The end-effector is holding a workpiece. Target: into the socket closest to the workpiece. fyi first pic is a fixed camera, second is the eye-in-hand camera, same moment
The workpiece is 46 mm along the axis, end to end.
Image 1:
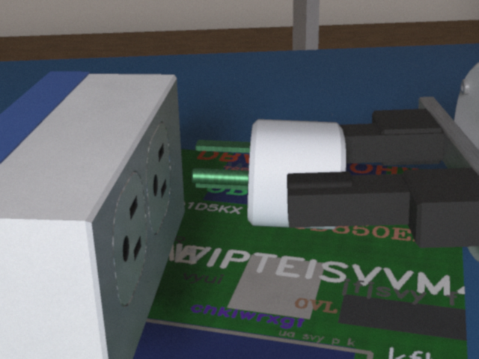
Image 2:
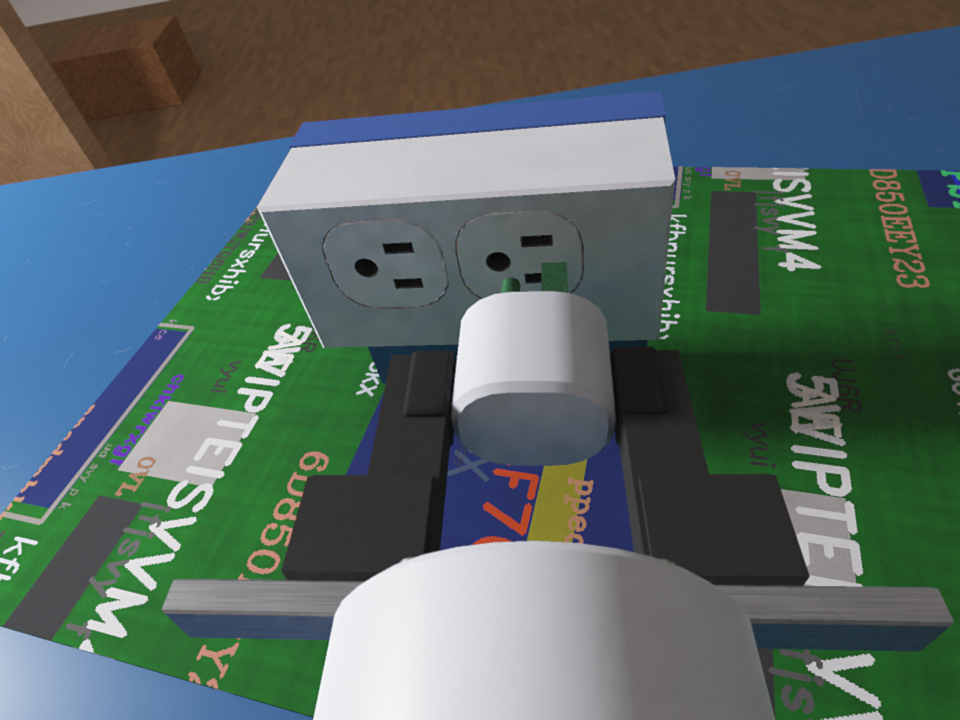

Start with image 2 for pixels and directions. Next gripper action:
Tilt the workpiece's back end 2° to the left and 2° nearer to the camera, pivoting on its tip. Turn it 4° anticlockwise, as seen from its back end. Move the workpiece 4.2 mm to the left and 1.7 mm further from the camera. Then slide it straight in.
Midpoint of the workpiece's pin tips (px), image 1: (194, 169)
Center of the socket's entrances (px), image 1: (159, 177)
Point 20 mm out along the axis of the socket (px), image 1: (222, 178)
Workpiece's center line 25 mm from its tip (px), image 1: (272, 172)
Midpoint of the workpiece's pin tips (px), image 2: (533, 282)
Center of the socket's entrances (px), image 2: (519, 260)
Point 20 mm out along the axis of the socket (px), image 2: (514, 311)
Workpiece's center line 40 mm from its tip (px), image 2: (532, 408)
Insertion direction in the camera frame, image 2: [0.10, -0.74, 0.66]
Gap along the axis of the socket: 10.5 mm
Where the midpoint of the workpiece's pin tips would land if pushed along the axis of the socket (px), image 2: (535, 256)
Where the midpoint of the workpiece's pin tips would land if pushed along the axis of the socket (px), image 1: (161, 168)

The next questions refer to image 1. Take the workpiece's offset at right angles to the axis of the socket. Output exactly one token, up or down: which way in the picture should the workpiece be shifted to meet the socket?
down
